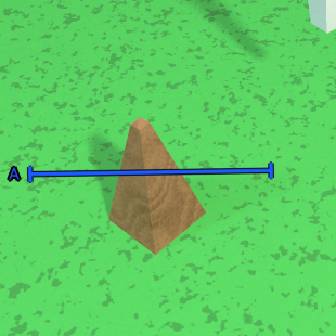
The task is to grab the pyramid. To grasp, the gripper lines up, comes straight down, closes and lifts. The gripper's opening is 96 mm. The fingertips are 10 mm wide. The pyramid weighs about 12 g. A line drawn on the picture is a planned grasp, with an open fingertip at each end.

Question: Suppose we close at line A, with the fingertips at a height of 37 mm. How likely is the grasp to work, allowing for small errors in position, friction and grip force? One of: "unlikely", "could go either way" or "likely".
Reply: unlikely
